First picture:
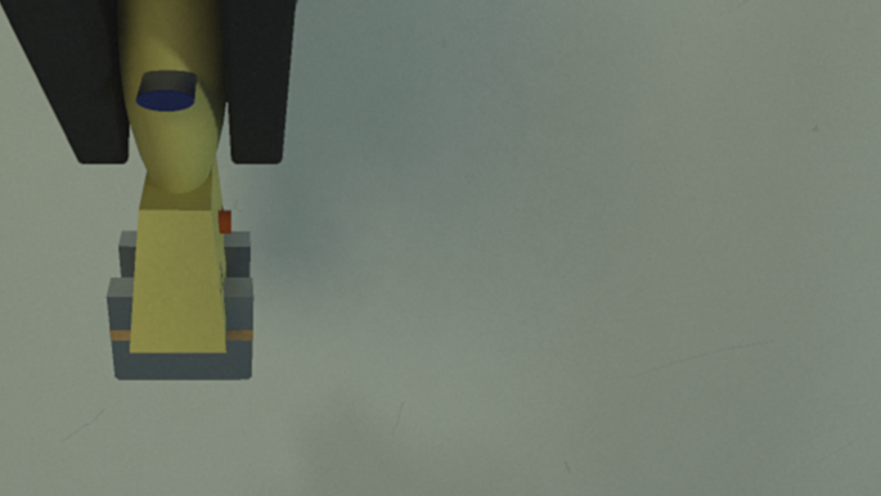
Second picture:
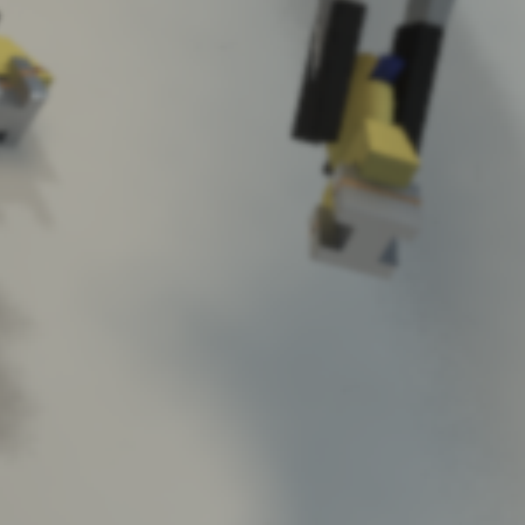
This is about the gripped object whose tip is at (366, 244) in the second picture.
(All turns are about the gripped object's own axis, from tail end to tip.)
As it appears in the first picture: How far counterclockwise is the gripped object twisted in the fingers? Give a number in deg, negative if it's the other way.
2
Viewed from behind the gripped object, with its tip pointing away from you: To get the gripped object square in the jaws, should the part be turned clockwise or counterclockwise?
Clockwise
